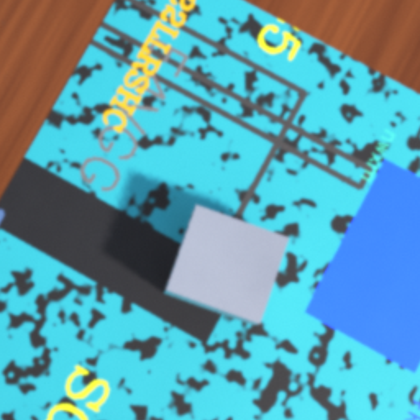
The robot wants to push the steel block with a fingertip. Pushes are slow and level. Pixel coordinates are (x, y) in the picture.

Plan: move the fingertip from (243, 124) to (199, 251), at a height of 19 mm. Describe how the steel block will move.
It slides, and turns counterclockwise by about 40° (seen from above).
